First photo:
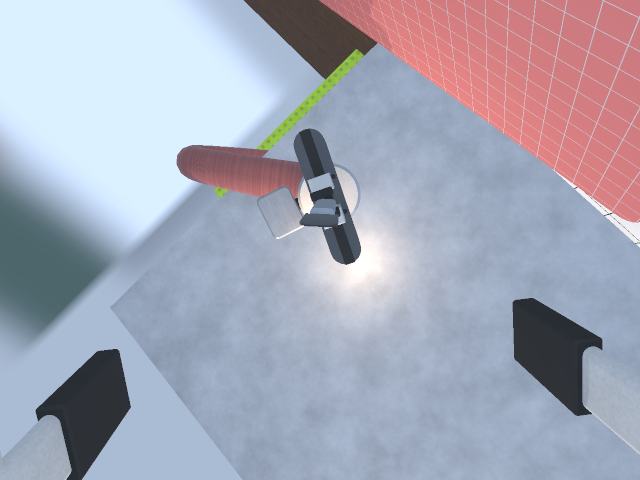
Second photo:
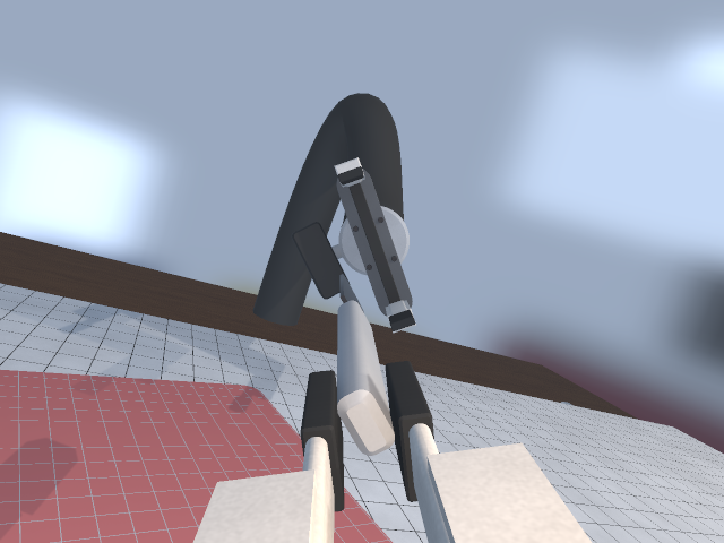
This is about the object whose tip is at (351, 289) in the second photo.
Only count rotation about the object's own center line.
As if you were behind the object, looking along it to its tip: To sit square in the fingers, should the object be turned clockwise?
yes
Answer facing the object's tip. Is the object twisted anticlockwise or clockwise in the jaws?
clockwise
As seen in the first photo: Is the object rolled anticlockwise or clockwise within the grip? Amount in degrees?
clockwise, 22 deg
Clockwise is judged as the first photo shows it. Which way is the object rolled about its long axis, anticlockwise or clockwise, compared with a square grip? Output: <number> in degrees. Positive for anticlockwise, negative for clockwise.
-22
